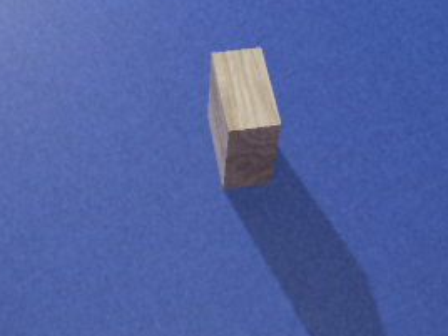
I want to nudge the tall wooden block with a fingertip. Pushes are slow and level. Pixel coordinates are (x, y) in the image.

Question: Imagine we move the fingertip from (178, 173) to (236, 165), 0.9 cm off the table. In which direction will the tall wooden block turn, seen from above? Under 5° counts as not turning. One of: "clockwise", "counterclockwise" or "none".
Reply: counterclockwise
